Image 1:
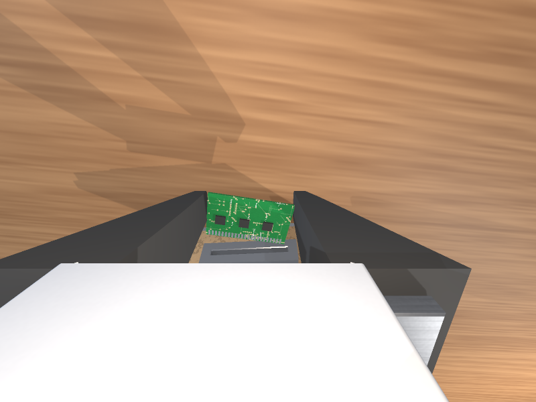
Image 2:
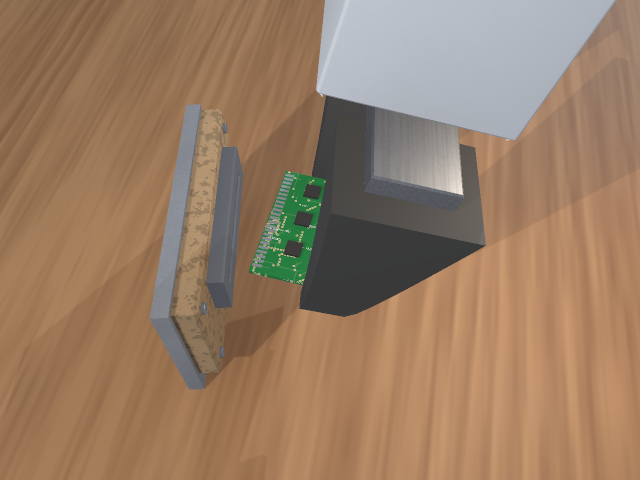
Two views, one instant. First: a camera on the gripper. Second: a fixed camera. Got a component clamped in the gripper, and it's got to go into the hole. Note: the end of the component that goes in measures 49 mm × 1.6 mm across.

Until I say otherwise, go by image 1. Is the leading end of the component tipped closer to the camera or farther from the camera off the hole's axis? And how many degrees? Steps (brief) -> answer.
Leading end at (245, 238)
30 mm back along its center line: (252, 198)
If it were straight, that would be at (238, 201)
The difference has a component of 1.7 px farther from the camera
At about 1.12 px/mm, that's 1.7 / 1.12 = 1.5 mm
Its rear end leans asin(1.5 / 30) = 3° that way, so its leading end points closer to the camera
=> closer, 3°

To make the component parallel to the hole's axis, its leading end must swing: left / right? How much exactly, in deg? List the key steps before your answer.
Leading end at (245, 238)
30 mm back along its center line: (252, 198)
If it were straight, that would be at (238, 201)
The difference has a component of 14.3 px right
At about 1.82 px/mm, that's 14.3 / 1.82 = 7.9 mm
Its rear end leans asin(7.9 / 30) = 15° that way, so its leading end points left
=> right, 15°

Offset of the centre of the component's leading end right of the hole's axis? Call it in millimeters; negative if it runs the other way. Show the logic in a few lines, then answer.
Leading end at (245, 238), hole at (248, 250)
Gap along the axis ≈ 13.0 mm
Pushed straight in, it lands at (248, 251)
Its miss has a component of 0.9 px left
Scale that way ≈ 1.52 px/mm
Offset = 0.9 / 1.52 = 0.6 mm
=> -0.6
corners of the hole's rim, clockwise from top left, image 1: (211, 250), (287, 246), (287, 251), (210, 254)
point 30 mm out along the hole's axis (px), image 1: (242, 217)
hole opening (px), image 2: (234, 222)
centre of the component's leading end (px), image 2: (268, 219)
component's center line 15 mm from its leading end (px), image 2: (306, 227)
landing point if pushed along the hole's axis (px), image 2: (234, 220)
